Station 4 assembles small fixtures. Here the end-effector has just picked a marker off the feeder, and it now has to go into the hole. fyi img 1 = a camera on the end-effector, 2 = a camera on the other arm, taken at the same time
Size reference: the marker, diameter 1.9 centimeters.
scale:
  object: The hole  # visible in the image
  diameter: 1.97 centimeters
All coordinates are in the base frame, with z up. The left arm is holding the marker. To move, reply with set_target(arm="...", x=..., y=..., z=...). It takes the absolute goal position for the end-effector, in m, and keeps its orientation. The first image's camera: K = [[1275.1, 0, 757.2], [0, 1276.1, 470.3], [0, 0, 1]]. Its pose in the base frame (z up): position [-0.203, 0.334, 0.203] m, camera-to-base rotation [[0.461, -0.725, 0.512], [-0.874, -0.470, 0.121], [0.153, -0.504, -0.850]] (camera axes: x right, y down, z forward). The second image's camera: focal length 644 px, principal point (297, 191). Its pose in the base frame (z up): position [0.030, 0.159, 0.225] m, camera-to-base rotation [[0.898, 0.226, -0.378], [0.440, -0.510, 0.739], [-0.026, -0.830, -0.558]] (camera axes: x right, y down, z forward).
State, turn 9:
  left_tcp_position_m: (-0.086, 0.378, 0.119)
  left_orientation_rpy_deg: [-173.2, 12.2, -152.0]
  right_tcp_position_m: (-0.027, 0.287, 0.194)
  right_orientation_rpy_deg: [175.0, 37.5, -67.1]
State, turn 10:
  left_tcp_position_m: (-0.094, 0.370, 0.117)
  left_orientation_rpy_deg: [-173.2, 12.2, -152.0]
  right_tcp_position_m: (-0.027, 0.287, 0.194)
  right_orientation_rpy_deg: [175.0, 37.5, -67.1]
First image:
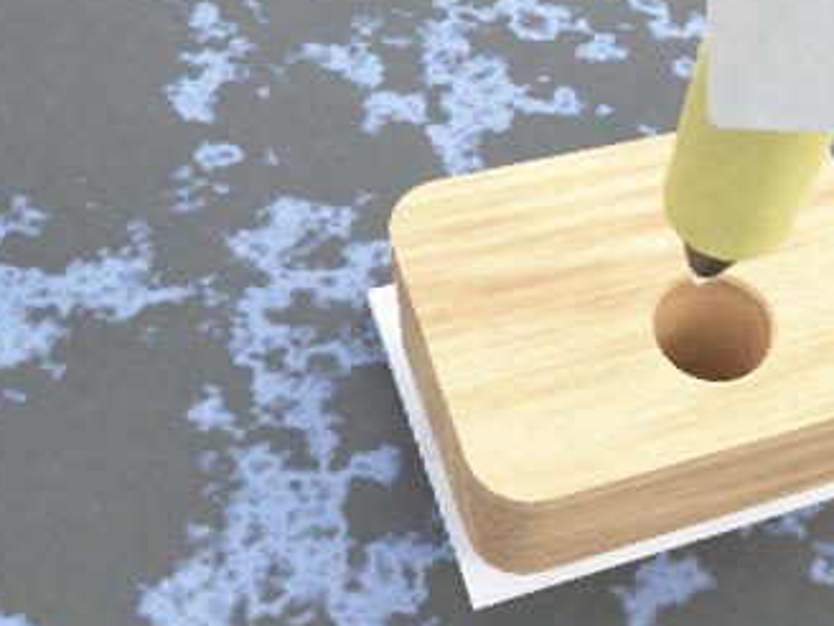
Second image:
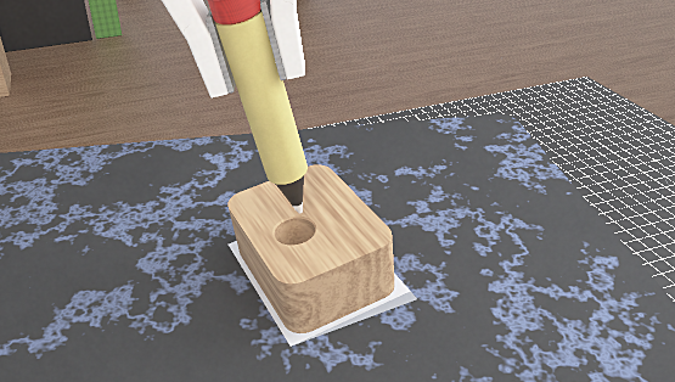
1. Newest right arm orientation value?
[175.0, 37.5, -67.1]

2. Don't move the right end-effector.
set_target(arm="right", x=-0.027, y=0.287, z=0.194)

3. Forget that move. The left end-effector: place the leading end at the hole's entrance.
set_target(arm="left", x=-0.095, y=0.366, z=0.109)

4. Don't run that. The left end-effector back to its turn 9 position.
set_target(arm="left", x=-0.086, y=0.378, z=0.119)
